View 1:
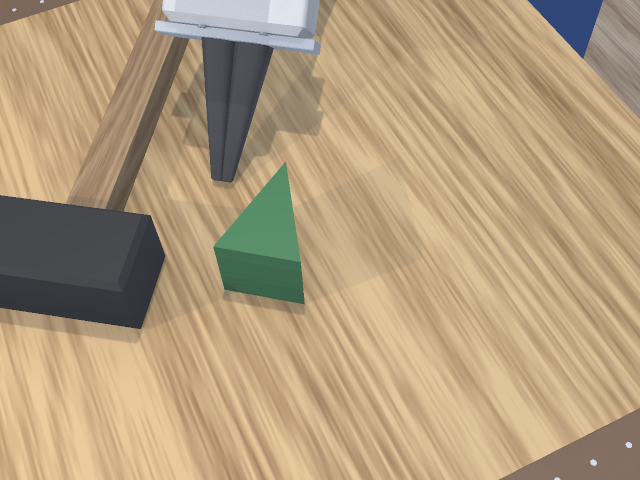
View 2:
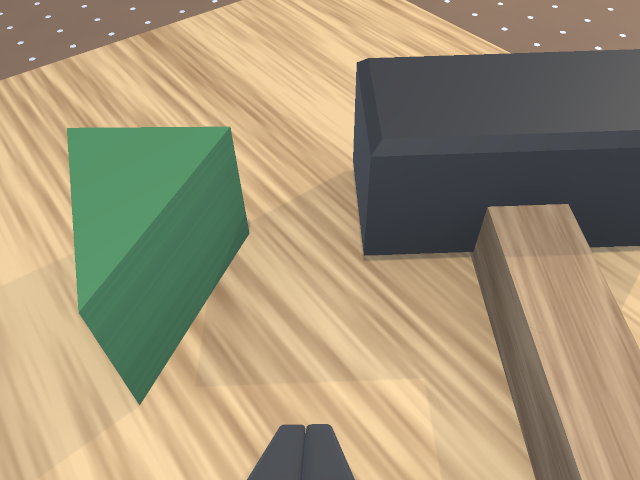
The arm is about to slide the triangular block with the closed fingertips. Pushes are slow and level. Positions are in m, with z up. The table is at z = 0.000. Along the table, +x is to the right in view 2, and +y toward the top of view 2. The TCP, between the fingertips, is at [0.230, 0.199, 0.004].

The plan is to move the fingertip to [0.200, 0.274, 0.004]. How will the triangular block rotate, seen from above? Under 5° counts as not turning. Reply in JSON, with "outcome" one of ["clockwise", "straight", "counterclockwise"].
{"outcome": "counterclockwise"}
